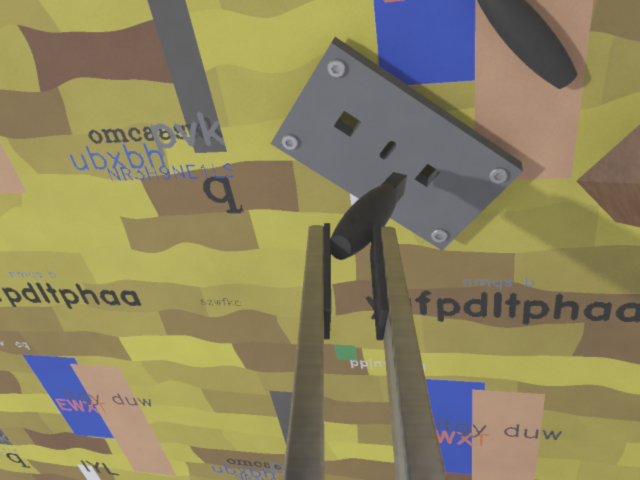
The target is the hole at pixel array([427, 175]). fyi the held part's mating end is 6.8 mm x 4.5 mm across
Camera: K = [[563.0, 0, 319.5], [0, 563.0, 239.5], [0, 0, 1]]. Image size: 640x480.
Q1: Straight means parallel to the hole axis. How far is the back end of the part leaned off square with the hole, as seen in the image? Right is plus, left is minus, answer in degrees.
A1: -13.1°
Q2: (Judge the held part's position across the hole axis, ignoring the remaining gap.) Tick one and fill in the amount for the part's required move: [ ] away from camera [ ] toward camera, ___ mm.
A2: Away from camera, 5 mm
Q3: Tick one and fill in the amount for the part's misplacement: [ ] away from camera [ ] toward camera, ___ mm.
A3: Toward camera, 5 mm
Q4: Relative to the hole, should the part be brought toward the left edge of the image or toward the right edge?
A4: It should be brought toward the right edge.
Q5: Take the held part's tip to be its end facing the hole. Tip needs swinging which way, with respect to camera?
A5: Toward the camera.
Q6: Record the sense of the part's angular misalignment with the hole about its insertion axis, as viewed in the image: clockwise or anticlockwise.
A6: anticlockwise
